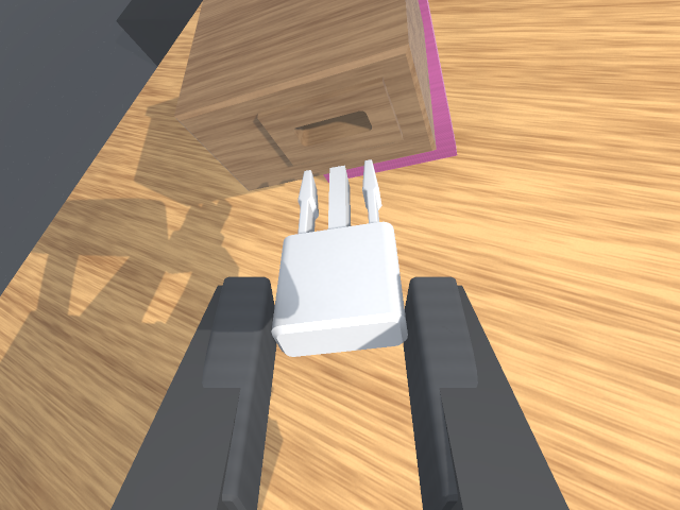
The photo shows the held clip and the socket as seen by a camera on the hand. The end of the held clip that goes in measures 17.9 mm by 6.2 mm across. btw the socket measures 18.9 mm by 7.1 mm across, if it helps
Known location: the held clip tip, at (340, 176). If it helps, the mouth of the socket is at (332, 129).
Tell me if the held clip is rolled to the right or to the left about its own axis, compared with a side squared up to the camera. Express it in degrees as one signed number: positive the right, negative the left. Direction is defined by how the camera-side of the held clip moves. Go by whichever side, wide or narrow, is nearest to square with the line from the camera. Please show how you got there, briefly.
Across its tip, its midline runs from (307, 181) to (373, 170)
Square to the camera, that would run from (305, 176) to (374, 176)
So it's rolled about 11° to the left
Answer: -11
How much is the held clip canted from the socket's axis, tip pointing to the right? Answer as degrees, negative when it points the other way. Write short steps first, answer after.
Tip at (340, 176)
30 mm back along its center line: (340, 271)
If it were straight, that would be at (337, 295)
The difference has a component of 1.3 px to the right
At about 5.08 px/mm, that's 1.3 / 5.08 = 0.3 mm
Its tail end leans asin(0.3 / 30) = 1° that way, so its tip points to the left
Answer: -1
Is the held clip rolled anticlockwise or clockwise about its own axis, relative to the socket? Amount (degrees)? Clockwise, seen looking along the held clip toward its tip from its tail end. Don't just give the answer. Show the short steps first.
Across its tip, its midline runs from (307, 181) to (373, 170)
Matched to the socket, that would run from (308, 185) to (372, 166)
So it's rolled about 9° clockwise
Answer: clockwise, 9°
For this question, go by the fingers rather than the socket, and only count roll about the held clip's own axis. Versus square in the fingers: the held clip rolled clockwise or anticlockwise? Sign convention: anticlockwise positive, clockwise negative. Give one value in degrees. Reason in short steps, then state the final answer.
Across its tip, its midline runs from (307, 181) to (373, 170)
Square in the fingers, that would run from (305, 176) to (374, 176)
So it's rolled about 11° anticlockwise
Answer: 11
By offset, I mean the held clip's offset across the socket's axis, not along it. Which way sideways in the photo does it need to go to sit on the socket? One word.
left
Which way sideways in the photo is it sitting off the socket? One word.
right
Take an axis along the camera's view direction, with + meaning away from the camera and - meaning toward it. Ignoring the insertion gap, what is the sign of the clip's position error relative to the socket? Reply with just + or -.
+
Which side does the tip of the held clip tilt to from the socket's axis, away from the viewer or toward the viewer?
away
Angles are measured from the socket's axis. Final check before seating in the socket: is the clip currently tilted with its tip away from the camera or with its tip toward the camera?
It is tilted with its tip 18° away from the camera.
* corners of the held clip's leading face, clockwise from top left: (303, 171), (371, 159), (375, 181), (310, 191)
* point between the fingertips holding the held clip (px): (339, 303)
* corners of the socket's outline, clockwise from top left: (291, 129), (364, 109), (373, 130), (303, 147)
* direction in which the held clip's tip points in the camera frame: [0.00, -0.72, 0.69]
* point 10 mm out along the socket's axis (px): (331, 162)
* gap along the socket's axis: 12.4 mm
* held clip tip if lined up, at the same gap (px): (331, 170)
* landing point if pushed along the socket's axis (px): (340, 135)
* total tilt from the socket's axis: 18°
